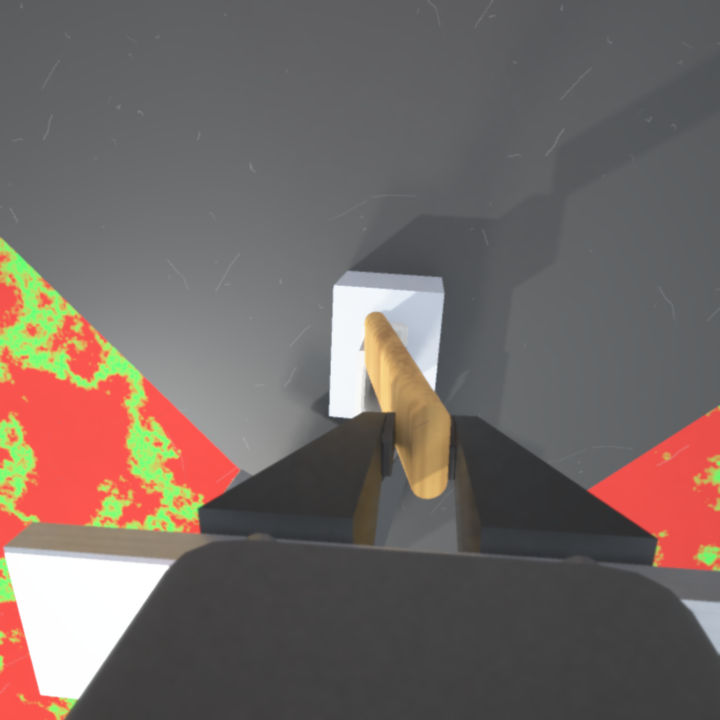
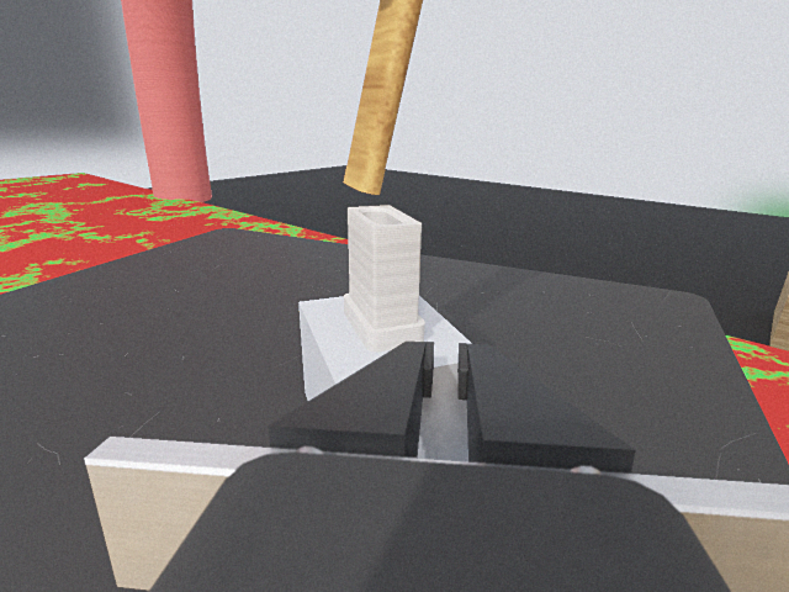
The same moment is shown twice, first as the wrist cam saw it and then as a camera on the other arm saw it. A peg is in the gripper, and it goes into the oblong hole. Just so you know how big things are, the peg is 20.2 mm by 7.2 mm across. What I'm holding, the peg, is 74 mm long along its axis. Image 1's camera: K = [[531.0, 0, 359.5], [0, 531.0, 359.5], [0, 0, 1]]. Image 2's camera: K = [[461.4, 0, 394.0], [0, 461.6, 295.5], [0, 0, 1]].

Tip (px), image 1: (375, 341)
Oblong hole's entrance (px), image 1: (375, 389)
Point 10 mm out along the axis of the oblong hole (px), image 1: (373, 400)
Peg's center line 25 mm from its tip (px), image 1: (388, 367)
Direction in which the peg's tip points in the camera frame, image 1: [-0.12, -0.32, 0.94]
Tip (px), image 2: (360, 188)
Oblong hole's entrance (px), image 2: (382, 215)
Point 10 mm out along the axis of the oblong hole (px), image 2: (382, 179)
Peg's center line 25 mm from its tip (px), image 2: (378, 105)
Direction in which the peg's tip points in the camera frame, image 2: [-0.23, 0.93, 0.29]
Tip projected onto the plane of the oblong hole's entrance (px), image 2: (361, 203)
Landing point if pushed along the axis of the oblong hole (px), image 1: (376, 337)
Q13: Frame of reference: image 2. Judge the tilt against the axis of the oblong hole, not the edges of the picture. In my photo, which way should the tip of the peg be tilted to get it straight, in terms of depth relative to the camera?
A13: Away from the camera
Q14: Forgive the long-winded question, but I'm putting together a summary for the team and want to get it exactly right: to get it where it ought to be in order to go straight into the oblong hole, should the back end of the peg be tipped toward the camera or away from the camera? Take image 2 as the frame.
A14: Toward
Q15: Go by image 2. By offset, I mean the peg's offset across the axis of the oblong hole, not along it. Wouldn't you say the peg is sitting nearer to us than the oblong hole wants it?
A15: No
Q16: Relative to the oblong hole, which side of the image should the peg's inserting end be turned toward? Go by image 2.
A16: Right
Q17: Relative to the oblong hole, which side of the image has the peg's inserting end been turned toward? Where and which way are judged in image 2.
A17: Left
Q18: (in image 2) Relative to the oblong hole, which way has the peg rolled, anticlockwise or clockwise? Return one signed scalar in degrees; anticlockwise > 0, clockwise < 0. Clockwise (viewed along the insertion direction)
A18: 3
